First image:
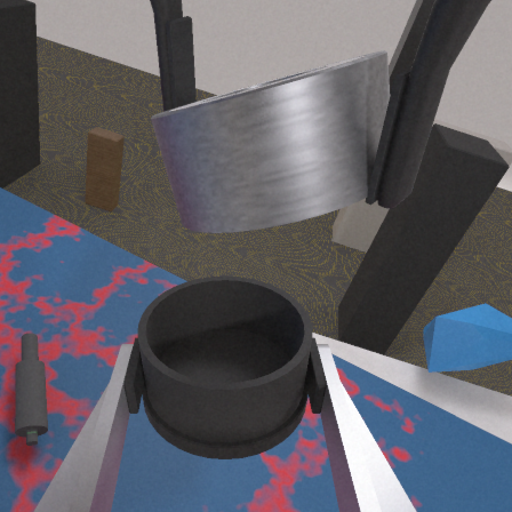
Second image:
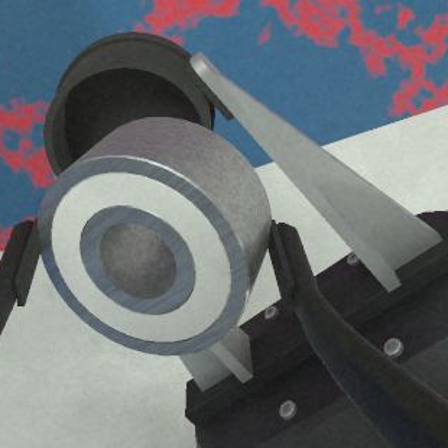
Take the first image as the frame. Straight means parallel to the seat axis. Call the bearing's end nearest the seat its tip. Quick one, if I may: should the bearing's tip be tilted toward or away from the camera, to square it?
Away

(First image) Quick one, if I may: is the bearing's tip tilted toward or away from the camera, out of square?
Toward

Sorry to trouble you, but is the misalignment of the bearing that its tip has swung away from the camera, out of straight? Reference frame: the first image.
No

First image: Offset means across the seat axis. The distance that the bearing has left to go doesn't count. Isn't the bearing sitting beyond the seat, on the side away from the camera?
No

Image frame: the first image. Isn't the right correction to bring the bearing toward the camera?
No

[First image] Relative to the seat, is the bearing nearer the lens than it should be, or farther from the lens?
Nearer

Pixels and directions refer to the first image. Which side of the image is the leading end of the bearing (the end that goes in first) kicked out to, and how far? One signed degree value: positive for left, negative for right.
-15°

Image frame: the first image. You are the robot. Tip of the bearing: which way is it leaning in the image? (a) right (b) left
a

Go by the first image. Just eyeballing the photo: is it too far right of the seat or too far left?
It's too far right.

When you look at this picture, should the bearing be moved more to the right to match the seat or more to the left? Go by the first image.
left
